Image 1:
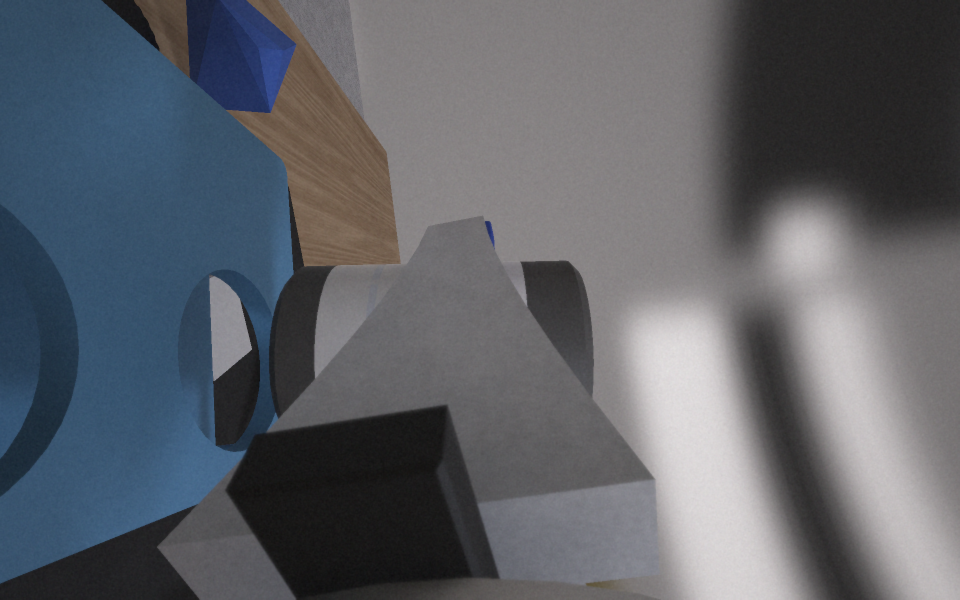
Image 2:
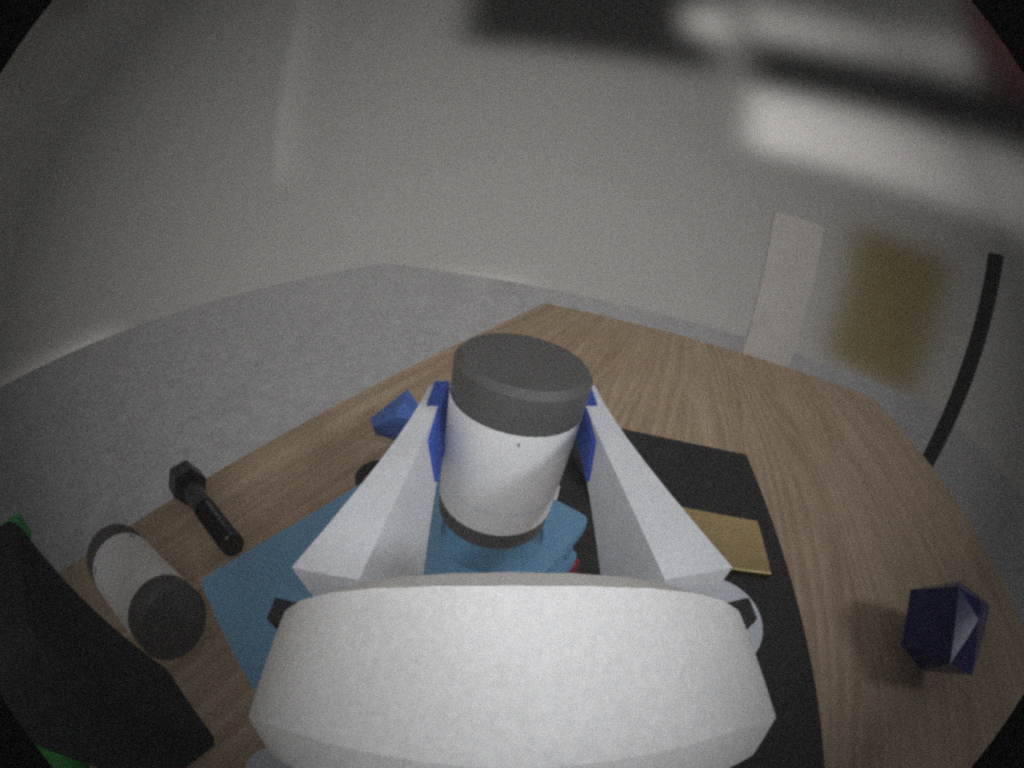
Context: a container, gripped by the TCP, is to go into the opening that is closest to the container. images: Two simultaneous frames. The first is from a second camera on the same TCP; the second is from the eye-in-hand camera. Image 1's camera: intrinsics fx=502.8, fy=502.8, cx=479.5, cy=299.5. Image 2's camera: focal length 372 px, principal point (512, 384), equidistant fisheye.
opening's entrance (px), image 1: (238, 358)
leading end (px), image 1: (301, 354)
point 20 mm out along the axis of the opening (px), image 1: (315, 348)
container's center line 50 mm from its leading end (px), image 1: (503, 350)
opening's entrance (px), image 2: (492, 530)
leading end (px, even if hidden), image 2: (492, 508)
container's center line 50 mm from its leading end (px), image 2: (515, 406)
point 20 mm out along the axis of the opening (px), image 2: (492, 500)
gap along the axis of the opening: 17.2 mm
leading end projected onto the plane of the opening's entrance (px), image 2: (491, 534)
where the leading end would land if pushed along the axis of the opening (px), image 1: (235, 363)
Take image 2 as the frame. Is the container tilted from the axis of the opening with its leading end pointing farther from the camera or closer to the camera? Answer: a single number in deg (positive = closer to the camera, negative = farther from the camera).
+1
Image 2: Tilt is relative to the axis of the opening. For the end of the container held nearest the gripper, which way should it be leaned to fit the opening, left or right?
left
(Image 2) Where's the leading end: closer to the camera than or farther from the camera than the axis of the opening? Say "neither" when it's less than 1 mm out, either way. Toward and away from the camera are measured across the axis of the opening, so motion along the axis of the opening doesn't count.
closer
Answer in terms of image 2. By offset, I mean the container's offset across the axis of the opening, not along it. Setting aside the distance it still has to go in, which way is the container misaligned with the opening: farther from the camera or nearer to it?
Nearer
